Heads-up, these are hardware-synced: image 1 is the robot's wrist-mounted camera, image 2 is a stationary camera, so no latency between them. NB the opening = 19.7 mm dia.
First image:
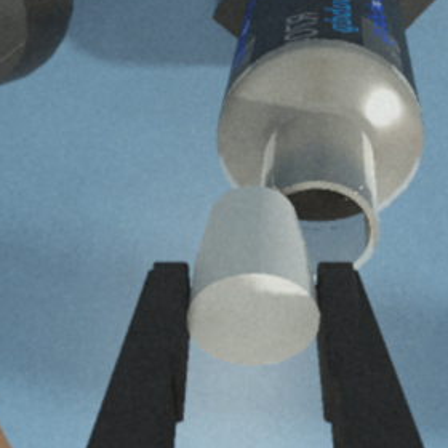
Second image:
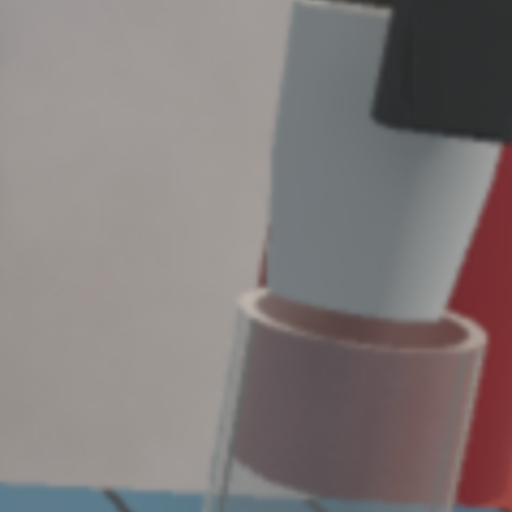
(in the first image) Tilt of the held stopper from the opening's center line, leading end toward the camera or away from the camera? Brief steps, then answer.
Leading end at (252, 221)
20 mm back along its center line: (253, 302)
If it were straight, that would be at (241, 298)
The difference has a component of 4.4 px away from the camera
At about 4.82 px/mm, that's 4.4 / 4.82 = 0.9 mm
Its tail end leans asin(0.9 / 20) = 3° that way, so its leading end points toward the camera
Final answer: Toward
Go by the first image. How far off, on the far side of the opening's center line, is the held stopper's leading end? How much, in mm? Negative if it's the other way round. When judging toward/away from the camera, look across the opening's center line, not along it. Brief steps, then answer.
The first image: leading end at (252, 221), opening at (316, 233)
The second image: leading end at (352, 302), opening at (361, 318)
Let g be the gap along the axis, d the offset away from the first image's camera, and s the offset to the right in the first image
s ≈ -11.5 mm
In the first image it looks -2.0 mm out along the axis: 0.6 g + 0.8 d + 0.06 s = -2.0
In the second image it looks 1.2 mm out along the axis: 0.98 g + 0.07 d + 0.21 s = 1.2
Solving: g = 4.0 mm, d = -4.7 mm
Final answer: -4.7
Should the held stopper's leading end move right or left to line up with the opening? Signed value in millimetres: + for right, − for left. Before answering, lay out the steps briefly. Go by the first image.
Leading end at (252, 221), opening at (316, 233)
Gap along the axis ≈ 4.0 mm
Pushed straight in, it lands at (254, 208)
Its miss has a component of 63.8 px left
Scale that way ≈ 5.57 px/mm
Offset = 63.8 / 5.57 = 11.5 mm
Final answer: 11.5
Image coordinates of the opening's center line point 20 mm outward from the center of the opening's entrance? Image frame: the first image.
(314, 308)
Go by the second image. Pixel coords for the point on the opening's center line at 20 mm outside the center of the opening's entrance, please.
(403, 96)
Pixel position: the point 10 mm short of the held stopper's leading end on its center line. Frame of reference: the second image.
(376, 186)
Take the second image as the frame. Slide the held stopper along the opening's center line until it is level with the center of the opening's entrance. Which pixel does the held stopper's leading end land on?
(344, 348)
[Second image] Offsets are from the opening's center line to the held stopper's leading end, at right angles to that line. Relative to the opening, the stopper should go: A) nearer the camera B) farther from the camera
B
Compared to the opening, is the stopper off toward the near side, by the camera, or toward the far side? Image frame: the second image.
Toward the near side, 12.3 mm.
